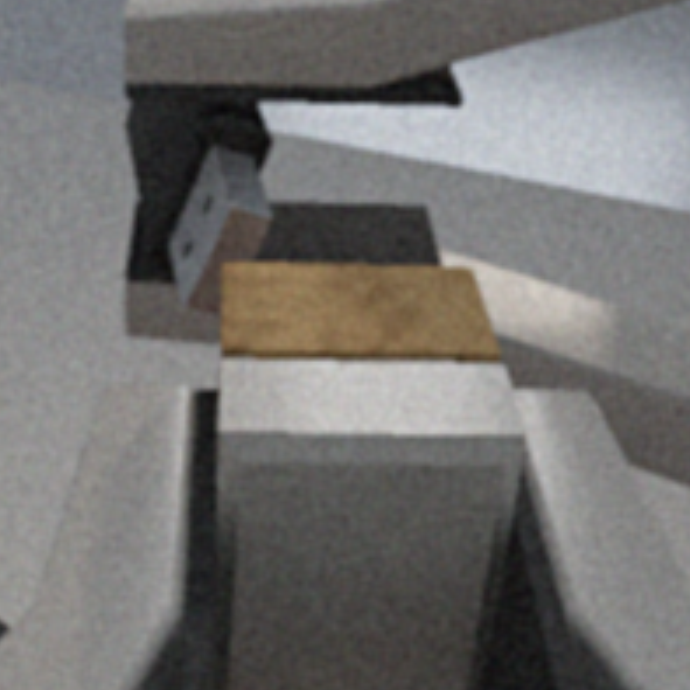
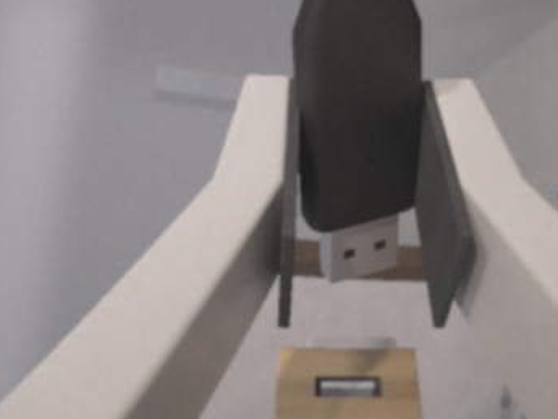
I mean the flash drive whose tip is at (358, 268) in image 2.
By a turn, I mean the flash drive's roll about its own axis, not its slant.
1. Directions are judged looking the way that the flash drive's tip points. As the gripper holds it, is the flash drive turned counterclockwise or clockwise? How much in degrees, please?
counterclockwise, 20°

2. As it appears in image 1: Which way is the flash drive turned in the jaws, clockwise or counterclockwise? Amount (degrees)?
clockwise, 20°

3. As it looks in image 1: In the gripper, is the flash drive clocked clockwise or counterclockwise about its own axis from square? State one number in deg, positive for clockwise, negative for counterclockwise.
20

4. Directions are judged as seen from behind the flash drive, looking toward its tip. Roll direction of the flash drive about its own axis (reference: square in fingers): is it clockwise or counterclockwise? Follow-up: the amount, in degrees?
counterclockwise, 20°

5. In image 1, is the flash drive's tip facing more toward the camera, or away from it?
toward
